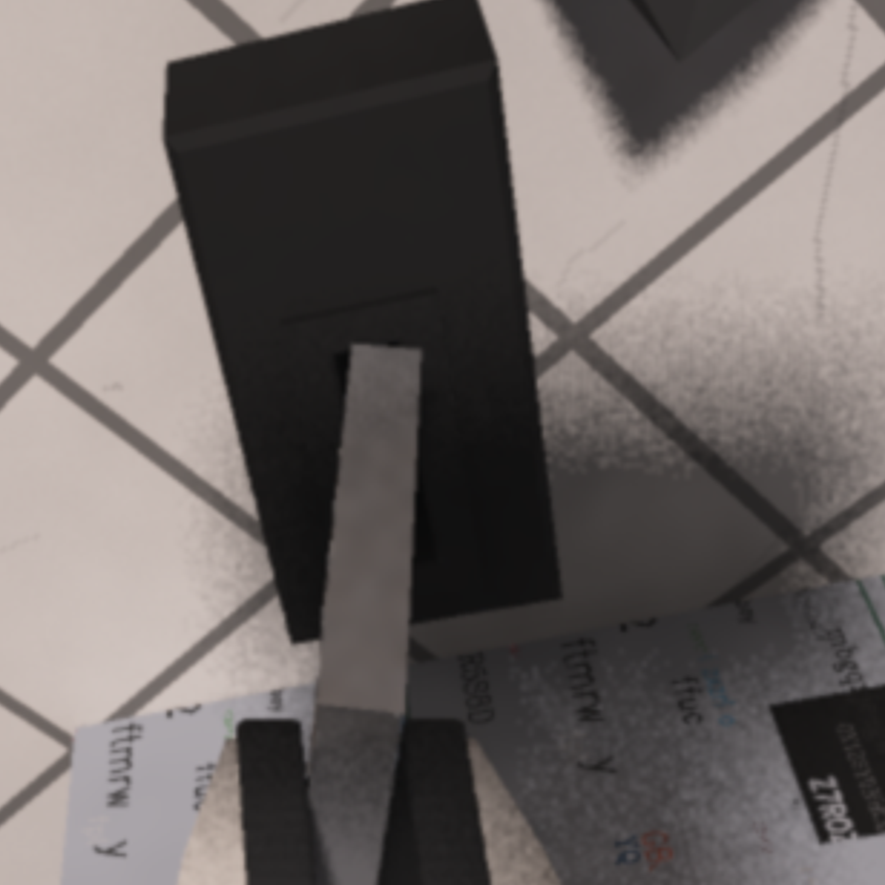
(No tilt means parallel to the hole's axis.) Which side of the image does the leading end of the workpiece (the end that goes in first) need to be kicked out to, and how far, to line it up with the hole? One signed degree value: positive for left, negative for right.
7°

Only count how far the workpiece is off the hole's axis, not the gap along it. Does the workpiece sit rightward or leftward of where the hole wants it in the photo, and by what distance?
Leftward, 2.1 mm

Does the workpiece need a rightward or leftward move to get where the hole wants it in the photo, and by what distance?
Rightward, 2.1 mm

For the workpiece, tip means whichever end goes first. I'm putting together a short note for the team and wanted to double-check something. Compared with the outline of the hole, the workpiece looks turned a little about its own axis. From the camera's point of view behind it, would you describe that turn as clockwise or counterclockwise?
Clockwise

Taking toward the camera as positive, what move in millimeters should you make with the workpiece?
-16.7 mm

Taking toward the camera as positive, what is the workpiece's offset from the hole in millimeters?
16.7 mm

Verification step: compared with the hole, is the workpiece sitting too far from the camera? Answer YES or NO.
NO
